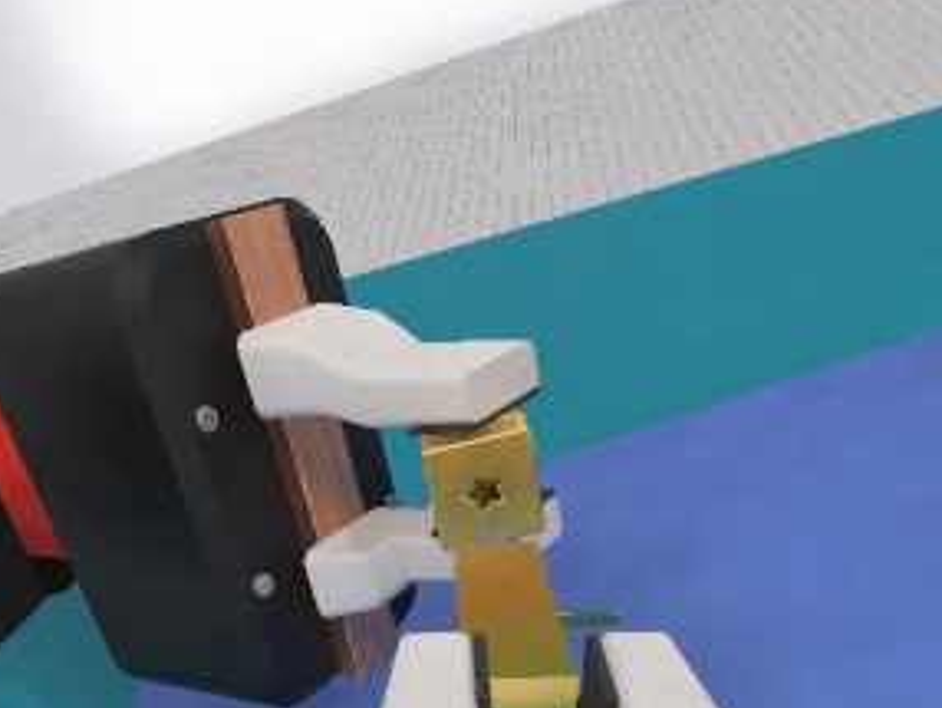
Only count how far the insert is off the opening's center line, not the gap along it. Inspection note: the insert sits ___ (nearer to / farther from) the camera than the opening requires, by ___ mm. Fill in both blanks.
Farther from, 3.4 mm
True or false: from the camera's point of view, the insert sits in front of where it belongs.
False
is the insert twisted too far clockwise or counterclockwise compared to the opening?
clockwise
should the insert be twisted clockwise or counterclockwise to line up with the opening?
counterclockwise
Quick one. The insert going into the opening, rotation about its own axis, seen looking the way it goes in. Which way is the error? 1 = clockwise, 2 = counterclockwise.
1
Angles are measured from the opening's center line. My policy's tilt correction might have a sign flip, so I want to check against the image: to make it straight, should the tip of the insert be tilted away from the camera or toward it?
The tip should be tilted away from the camera.
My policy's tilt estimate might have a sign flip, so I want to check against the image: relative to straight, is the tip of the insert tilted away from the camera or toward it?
The tip is tilted toward the camera.
